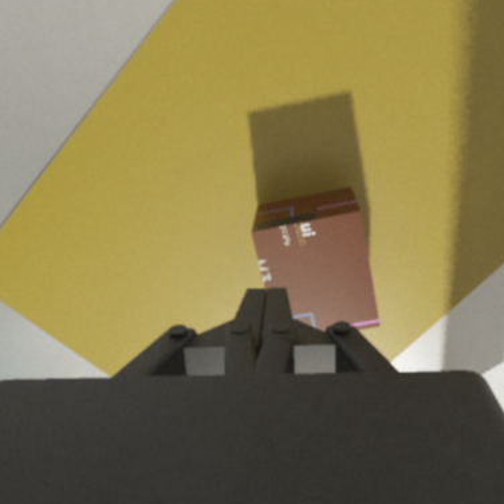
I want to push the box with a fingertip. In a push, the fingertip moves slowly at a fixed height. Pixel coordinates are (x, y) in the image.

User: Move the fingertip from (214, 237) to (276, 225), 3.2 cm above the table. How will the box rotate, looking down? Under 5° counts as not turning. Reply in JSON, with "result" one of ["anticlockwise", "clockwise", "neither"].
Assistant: {"result": "clockwise"}

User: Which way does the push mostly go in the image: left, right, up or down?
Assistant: right
